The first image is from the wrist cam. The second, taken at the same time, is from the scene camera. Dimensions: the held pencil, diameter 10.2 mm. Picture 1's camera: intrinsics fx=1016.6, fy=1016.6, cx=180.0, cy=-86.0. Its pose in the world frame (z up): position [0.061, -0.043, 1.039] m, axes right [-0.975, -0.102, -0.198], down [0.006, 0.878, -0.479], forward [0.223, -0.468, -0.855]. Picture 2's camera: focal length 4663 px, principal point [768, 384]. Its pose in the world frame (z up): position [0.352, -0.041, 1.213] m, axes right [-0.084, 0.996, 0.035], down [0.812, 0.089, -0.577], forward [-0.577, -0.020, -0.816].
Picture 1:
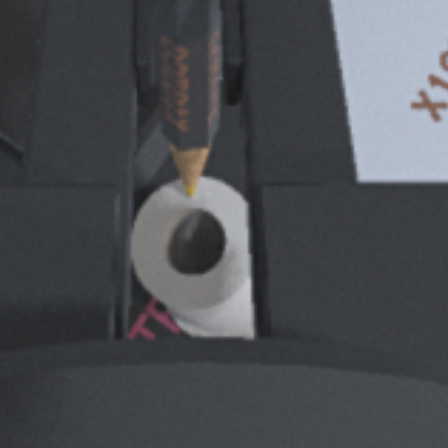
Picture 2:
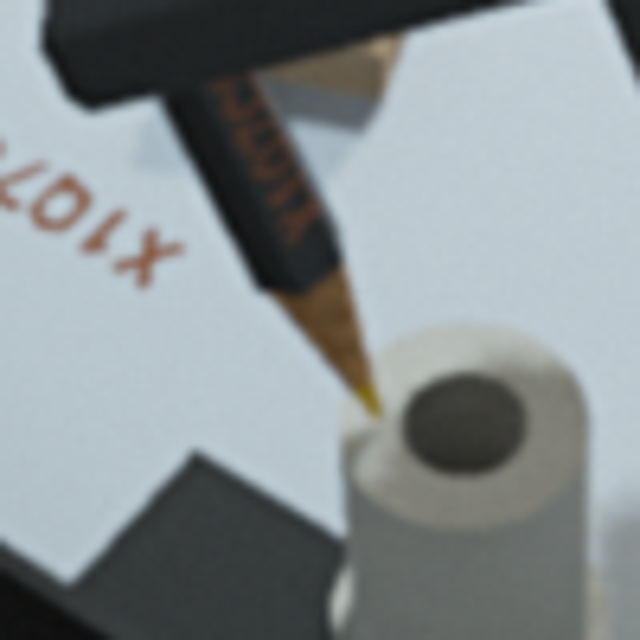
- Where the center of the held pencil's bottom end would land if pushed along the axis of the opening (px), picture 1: [192, 197]
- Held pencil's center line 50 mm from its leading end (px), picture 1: [189, 18]
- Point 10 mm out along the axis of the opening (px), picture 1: [183, 230]
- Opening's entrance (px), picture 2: [464, 423]
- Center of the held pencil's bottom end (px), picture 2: [378, 416]
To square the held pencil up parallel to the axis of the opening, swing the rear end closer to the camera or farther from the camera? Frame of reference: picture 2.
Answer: Closer
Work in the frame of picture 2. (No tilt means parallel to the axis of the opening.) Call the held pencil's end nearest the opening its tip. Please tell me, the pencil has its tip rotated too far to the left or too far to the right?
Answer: Too far to the right.
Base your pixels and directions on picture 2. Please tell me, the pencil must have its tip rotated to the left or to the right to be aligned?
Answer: To the left.
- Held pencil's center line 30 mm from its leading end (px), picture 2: [264, 192]
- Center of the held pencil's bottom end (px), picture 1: [190, 195]
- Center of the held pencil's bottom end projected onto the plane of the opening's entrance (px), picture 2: [378, 425]
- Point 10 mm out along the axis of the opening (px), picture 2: [462, 363]
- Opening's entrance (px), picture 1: [193, 241]
